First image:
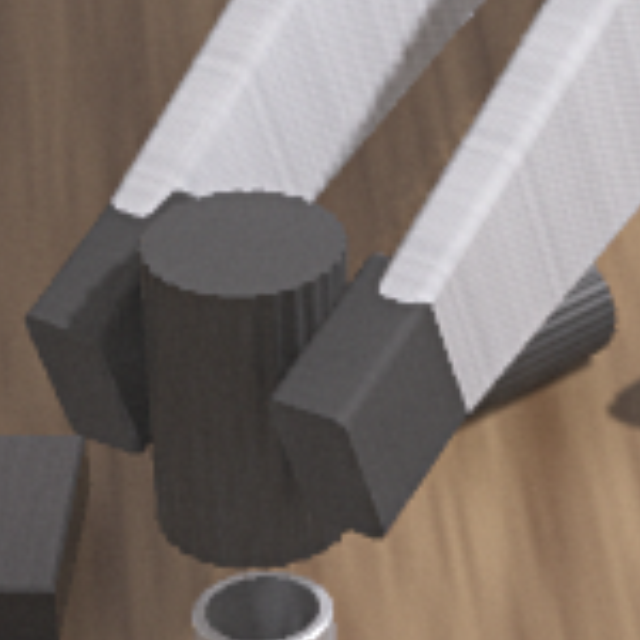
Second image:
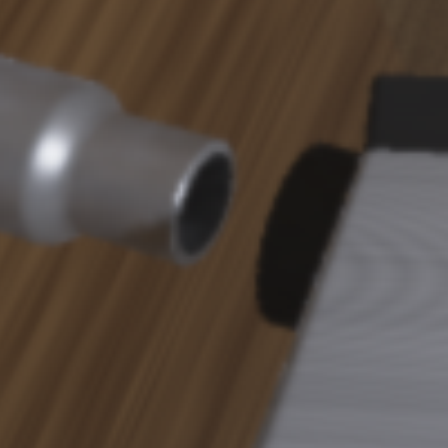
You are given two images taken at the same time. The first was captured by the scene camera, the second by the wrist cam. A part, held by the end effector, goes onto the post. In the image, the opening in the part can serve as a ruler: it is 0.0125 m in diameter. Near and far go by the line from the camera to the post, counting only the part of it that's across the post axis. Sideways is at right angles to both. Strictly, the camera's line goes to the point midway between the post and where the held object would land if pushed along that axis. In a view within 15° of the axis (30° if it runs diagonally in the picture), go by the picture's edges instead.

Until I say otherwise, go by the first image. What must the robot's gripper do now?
It's lined up and straight, so guide it straight on.

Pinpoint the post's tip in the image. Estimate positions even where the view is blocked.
(262, 609)

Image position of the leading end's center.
(256, 512)

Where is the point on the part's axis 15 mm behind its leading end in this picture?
(248, 360)

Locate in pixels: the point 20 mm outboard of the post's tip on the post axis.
(249, 410)

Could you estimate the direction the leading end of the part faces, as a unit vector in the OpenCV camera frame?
[0.00, 0.83, 0.56]

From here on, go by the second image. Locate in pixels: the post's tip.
(206, 203)

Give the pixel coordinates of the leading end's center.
(298, 231)

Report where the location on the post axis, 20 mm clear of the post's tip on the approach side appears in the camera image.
(400, 261)

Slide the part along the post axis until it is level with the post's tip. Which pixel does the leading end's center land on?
(205, 203)

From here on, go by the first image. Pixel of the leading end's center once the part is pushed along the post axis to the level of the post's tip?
(263, 608)

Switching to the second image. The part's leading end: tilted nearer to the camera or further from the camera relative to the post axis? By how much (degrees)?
further, 1 deg
